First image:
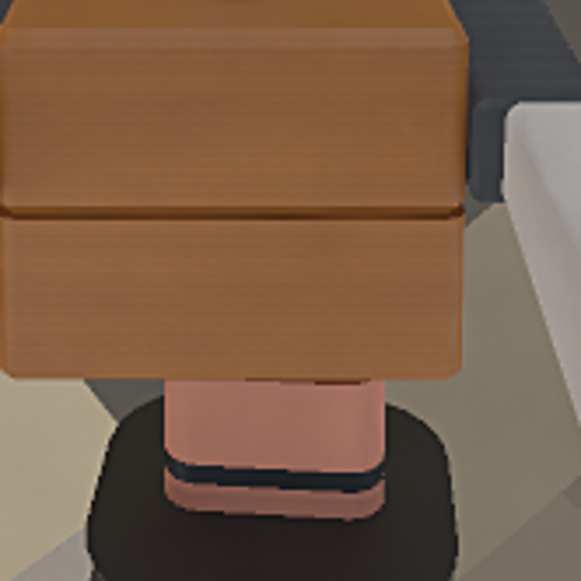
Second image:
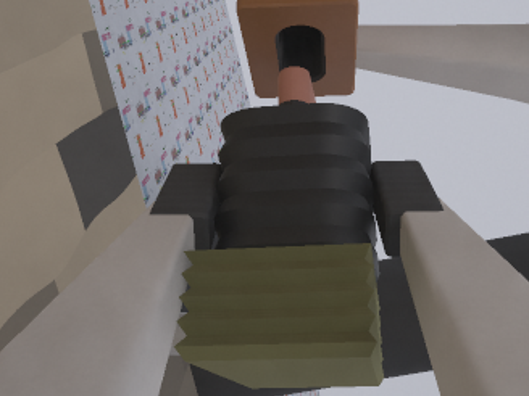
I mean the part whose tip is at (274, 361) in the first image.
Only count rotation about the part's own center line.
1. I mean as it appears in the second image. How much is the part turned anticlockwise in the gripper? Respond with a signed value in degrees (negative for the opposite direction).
8
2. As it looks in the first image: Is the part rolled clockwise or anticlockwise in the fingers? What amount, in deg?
clockwise, 8°
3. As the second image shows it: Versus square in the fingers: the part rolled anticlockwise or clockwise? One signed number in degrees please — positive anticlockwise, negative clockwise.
8
